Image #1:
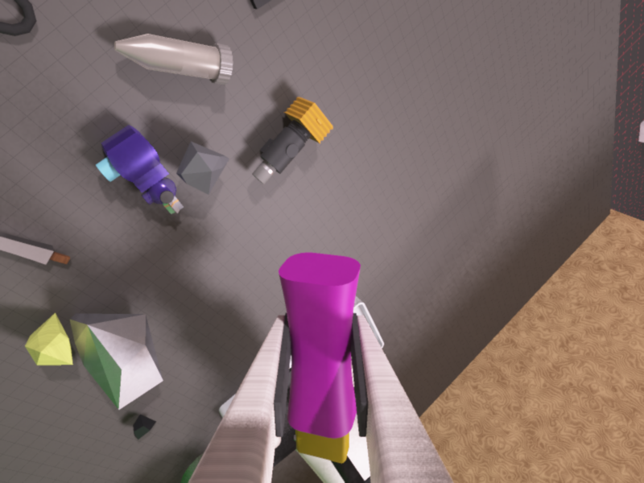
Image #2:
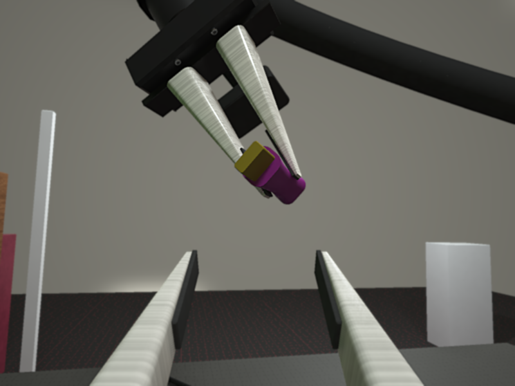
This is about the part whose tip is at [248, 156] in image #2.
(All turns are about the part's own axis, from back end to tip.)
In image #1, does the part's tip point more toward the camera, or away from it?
Away
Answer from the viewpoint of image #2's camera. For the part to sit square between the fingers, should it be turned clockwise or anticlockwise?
Clockwise
